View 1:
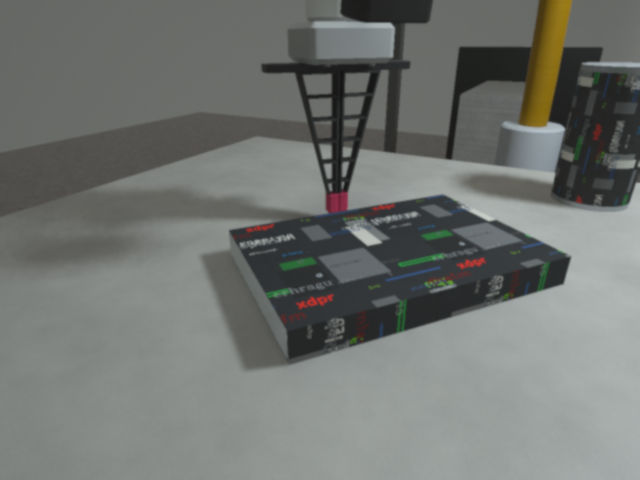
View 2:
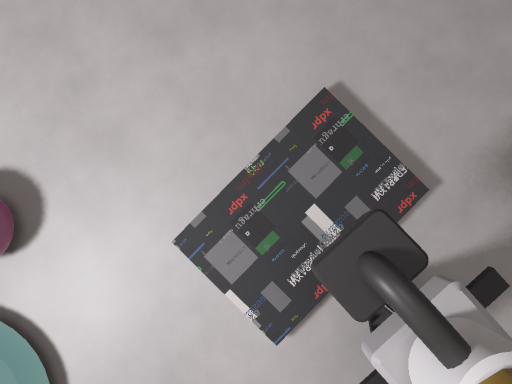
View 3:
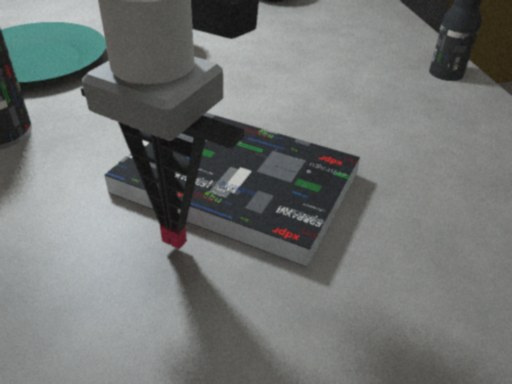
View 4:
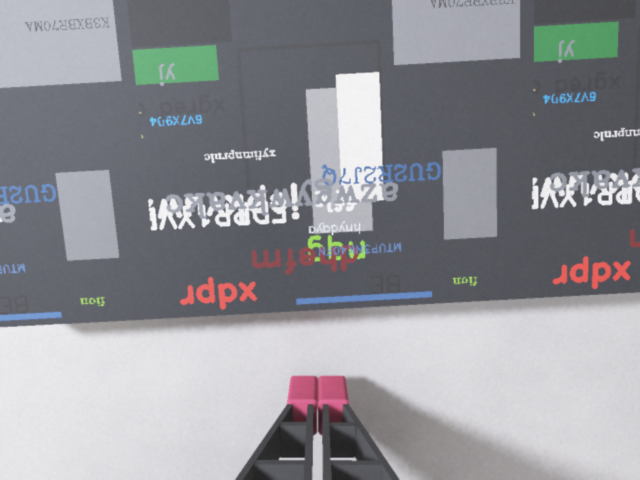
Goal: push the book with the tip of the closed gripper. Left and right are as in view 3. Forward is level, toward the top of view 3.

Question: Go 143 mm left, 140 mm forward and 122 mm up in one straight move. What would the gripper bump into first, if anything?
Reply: Nothing
